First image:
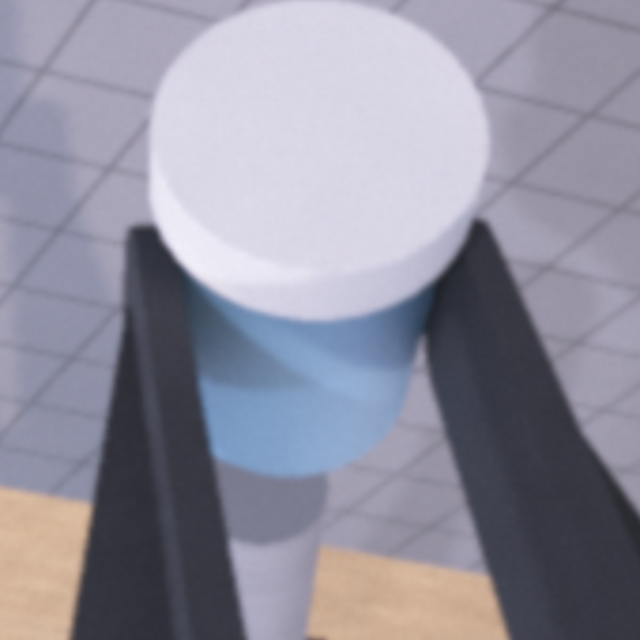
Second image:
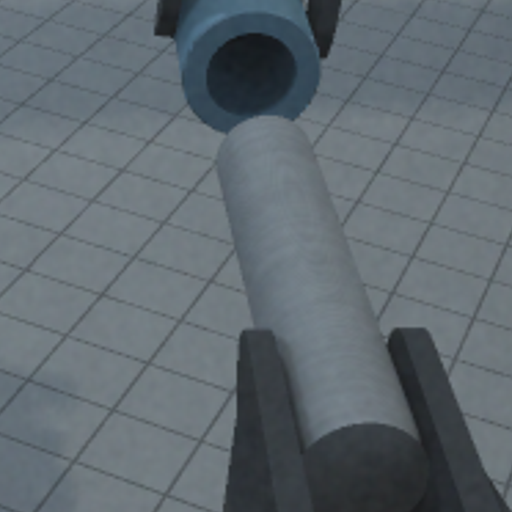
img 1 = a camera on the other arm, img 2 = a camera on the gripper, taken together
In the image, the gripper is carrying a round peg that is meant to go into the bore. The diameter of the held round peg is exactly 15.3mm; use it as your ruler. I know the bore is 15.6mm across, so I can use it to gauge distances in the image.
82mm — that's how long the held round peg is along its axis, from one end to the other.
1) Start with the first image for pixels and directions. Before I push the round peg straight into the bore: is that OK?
No. Swing the round peg's tail end 2° further from the camera, pivoting on its leading end. Move the round peg 1.0 mm to the right and 1.0 mm nearer to the camera. Then push it straight in.
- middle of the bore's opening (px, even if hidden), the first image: (283, 367)
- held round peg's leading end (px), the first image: (258, 482)
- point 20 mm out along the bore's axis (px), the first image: (270, 456)
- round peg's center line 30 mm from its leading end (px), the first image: (248, 596)
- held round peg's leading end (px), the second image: (264, 160)
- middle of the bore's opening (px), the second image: (251, 75)
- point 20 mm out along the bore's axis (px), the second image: (264, 128)
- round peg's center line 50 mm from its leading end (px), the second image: (315, 327)
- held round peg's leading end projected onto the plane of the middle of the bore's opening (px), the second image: (245, 81)
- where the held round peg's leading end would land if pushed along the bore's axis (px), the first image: (274, 357)
